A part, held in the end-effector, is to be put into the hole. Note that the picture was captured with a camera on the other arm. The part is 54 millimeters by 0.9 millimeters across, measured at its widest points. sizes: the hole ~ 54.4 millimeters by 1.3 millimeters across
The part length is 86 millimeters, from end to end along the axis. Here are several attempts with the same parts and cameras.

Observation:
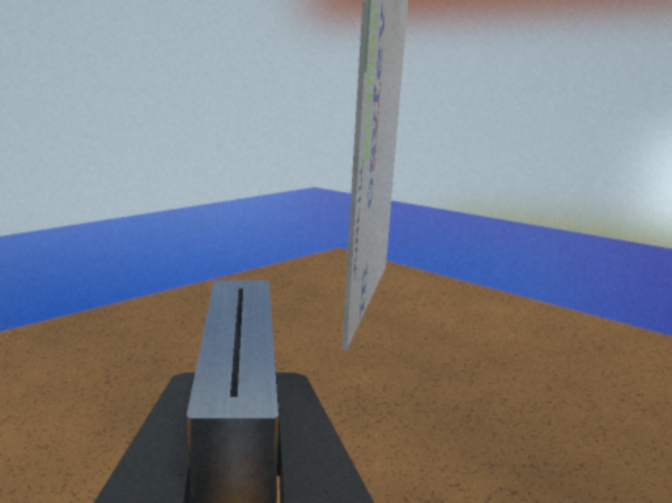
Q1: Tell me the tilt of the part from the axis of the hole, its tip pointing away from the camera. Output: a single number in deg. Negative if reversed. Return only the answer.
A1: 0
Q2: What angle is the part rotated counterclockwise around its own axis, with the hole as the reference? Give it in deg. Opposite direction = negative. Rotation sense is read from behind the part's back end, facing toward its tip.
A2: -19
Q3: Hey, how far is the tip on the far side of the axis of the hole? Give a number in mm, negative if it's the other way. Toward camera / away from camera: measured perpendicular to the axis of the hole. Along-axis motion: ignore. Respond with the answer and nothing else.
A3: +14
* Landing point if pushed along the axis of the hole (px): (366, 310)
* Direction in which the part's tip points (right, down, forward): [0.00, 0.93, 0.37]
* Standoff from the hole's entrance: 2 mm

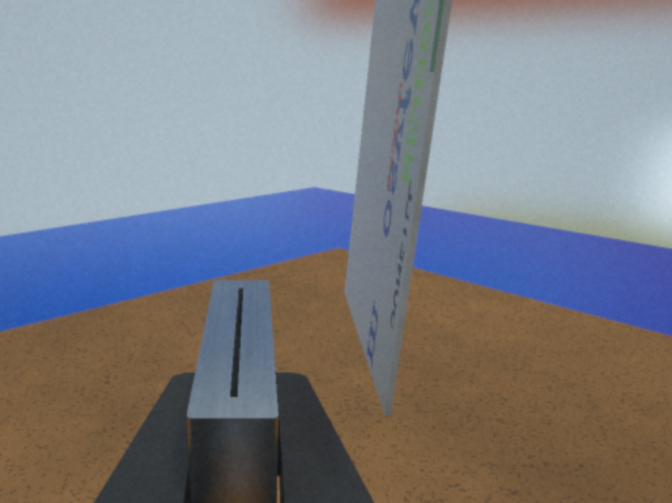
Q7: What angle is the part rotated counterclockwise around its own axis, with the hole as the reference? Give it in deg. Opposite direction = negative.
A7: -2
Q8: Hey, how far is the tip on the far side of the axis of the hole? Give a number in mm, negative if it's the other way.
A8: -7
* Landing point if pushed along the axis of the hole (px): (361, 350)
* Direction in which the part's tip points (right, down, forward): [-0.04, 0.93, 0.37]
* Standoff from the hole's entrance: 2 mm

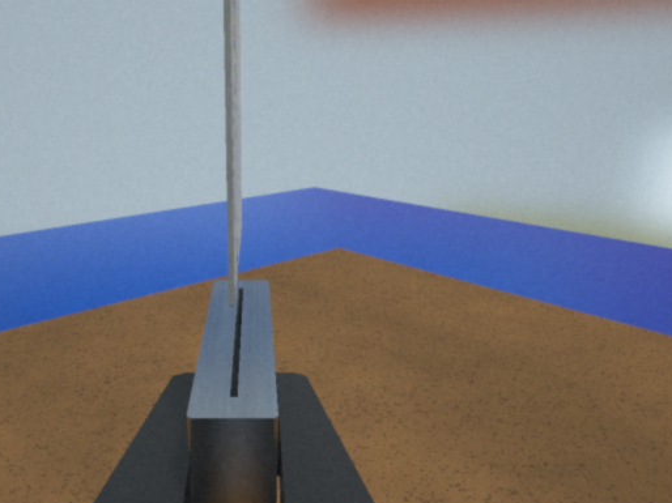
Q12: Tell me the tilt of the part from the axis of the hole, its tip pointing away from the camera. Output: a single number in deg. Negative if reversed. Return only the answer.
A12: 0
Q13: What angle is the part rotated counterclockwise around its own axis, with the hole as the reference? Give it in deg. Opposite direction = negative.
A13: 0
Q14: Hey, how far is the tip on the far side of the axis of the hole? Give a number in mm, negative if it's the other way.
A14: 0
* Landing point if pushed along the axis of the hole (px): (237, 331)
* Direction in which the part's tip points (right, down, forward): [0.00, 0.93, 0.37]
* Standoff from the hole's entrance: 15 mm

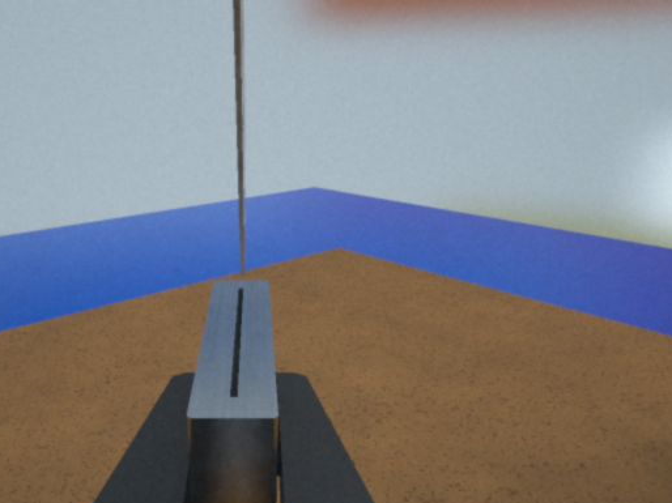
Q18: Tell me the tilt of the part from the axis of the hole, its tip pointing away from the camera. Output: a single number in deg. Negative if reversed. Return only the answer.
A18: +35
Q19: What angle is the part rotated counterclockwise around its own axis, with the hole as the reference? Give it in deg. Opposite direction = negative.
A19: +1
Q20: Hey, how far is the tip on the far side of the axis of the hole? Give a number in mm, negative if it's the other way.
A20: +25
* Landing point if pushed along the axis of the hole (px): (243, 291)
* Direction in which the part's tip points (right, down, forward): [0.00, 0.55, 0.84]
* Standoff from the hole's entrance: 26 mm

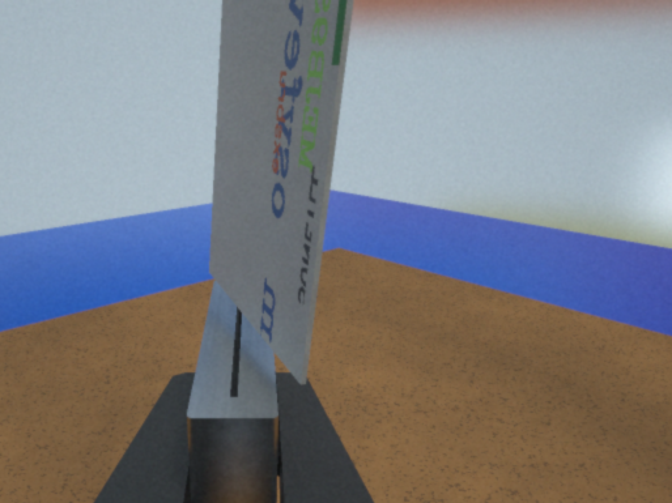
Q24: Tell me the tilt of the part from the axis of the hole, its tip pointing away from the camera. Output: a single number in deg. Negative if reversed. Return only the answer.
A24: +1
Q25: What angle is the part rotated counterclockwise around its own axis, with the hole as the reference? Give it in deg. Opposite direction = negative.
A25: +19
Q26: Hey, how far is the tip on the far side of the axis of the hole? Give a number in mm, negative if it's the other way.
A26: -3
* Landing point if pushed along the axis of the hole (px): (247, 337)
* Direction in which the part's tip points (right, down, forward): [-0.08, 0.92, 0.39]
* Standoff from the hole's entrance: 4 mm
